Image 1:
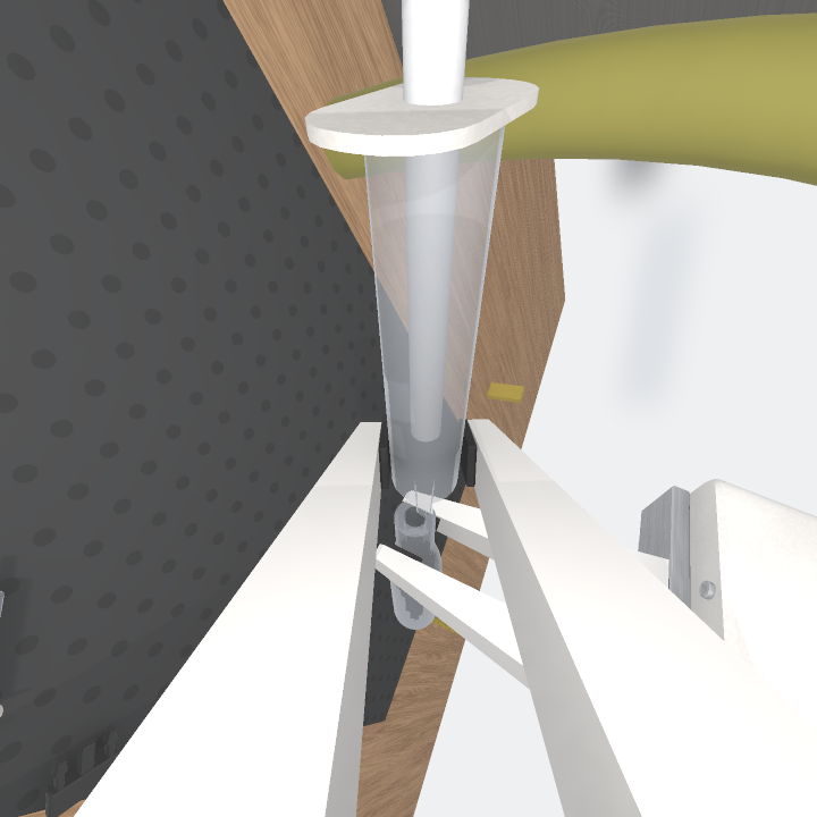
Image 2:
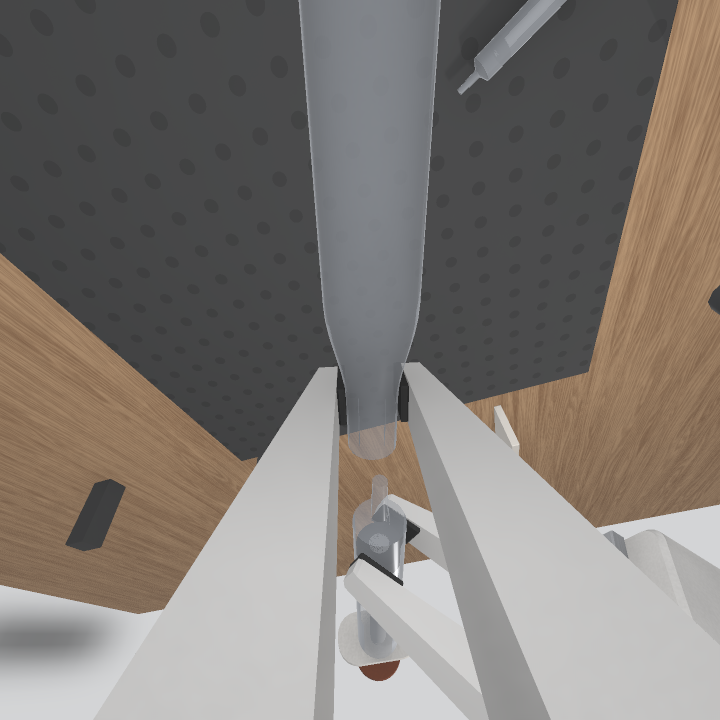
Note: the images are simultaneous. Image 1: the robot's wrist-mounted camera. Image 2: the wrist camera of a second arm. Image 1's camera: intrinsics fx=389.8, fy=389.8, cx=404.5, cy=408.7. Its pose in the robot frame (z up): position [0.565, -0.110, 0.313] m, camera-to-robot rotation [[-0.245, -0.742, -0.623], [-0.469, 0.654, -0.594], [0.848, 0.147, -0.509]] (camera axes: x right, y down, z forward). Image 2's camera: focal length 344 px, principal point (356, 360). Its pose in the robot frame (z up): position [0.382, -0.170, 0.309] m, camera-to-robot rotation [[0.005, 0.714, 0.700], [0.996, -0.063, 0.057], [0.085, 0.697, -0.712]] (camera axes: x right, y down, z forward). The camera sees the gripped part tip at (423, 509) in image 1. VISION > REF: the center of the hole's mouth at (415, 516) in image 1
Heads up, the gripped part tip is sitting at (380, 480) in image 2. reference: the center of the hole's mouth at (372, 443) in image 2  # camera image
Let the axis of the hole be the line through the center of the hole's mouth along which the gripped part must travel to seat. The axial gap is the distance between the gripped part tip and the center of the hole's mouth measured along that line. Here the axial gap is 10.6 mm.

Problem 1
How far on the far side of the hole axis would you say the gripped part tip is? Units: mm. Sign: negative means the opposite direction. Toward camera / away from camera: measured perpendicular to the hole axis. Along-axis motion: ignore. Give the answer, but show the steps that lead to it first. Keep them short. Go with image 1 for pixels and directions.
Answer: Image 1: leading end at (423, 509), hole at (415, 516)
Image 2: leading end at (380, 480), hole at (372, 443)
Let g be the gap along the axis, d the offset away from image 1's camera, and s the offset to the right in image 1
s ≈ 2.6 mm
In image 1 it looks 2.0 mm out along the axis: 0.46 g + 0.89 d - 0.02 s = 2.0
In image 2 it looks 10.1 mm out along the axis: 0.73 g - 0.23 d + 0.65 s = 10.1
Solving: g = 10.5 mm, d = -3.1 mm
=> -3.1
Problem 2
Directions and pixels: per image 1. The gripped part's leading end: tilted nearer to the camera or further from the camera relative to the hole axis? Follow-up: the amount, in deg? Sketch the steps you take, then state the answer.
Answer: If it were straight, the gripped part would be seen about 29° from end-on
It's seen about 29° from end-on
Its back end leans 29 - 29 = 0°
=> 0 deg
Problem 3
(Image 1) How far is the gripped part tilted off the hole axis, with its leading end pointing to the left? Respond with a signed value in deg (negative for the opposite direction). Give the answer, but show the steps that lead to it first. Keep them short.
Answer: Leading end at (423, 509)
50 mm back along its center line: (426, 380)
If it were straight, that would be at (427, 380)
The difference has a component of 0.9 px to the left
At about 5.23 px/mm, that's 0.9 / 5.23 = 0.2 mm
Its back end leans asin(0.2 / 50) = 0° that way
=> 0
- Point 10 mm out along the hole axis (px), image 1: (414, 500)
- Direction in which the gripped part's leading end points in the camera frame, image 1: [0.02, 0.68, 0.73]
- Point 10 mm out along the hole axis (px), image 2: (372, 469)
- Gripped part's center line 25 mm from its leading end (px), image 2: (379, 535)
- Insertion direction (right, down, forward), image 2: [-0.03, -0.87, -0.50]
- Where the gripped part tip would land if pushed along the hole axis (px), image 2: (380, 452)
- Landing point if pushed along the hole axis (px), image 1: (423, 526)
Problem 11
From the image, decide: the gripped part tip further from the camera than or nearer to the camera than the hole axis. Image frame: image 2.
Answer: Nearer
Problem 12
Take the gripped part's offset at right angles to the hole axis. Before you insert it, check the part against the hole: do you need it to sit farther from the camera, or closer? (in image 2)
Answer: Farther
